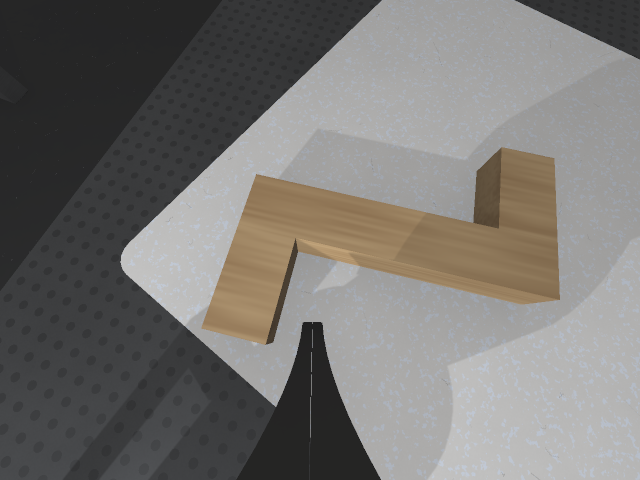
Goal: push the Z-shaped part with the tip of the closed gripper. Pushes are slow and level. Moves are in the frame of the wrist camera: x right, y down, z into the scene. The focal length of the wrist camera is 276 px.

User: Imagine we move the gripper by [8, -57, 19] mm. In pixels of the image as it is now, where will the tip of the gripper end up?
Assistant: [327, 218]

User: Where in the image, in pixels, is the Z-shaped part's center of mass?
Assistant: [392, 240]

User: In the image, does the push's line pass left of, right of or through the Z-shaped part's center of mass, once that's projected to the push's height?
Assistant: Left of it

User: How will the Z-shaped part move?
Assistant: It slides, and turns clockwise by about 15° (seen from above).
